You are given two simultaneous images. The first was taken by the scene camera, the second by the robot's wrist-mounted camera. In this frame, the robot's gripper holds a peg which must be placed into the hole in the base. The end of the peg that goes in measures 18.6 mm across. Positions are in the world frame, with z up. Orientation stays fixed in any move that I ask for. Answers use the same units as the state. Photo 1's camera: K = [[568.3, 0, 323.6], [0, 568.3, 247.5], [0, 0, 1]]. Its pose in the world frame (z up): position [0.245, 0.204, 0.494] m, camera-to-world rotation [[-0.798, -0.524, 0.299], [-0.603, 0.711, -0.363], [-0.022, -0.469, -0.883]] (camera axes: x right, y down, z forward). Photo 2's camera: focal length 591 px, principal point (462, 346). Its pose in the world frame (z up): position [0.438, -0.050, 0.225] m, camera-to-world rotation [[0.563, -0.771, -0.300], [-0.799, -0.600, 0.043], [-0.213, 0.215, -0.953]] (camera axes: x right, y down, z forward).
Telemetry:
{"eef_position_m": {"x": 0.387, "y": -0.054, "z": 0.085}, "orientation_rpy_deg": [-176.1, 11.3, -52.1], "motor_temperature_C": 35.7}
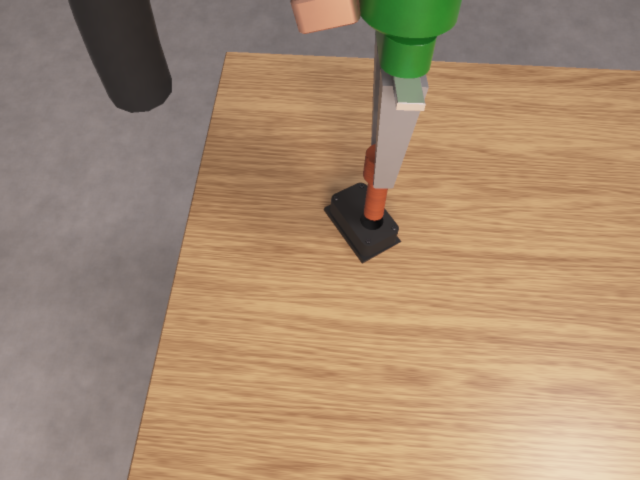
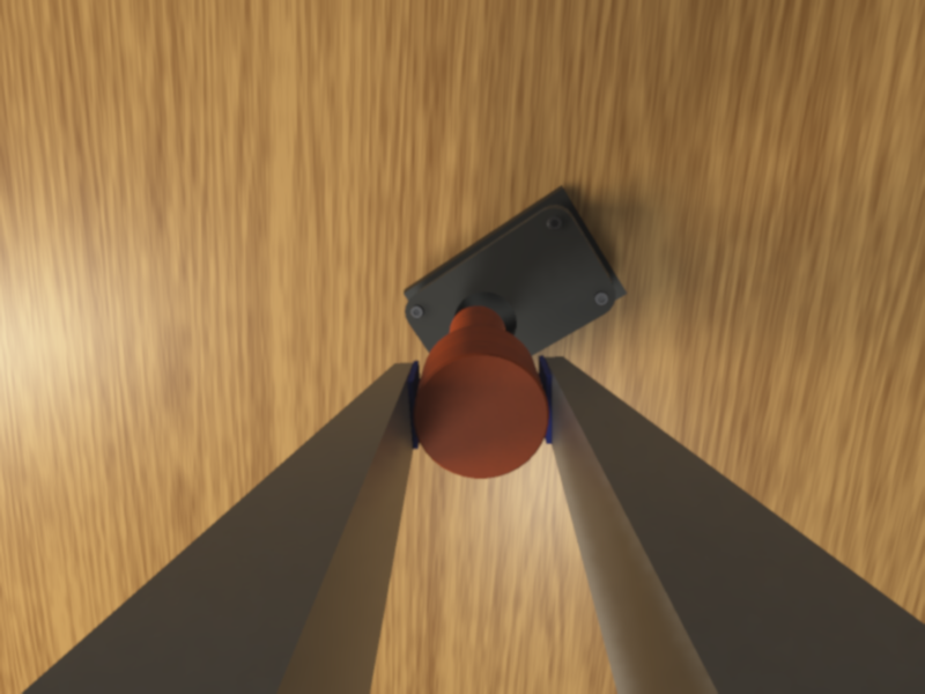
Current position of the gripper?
{"x": 0.387, "y": -0.054, "z": 0.085}

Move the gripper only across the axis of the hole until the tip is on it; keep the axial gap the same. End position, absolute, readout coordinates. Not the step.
{"x": 0.388, "y": -0.055, "z": 0.085}
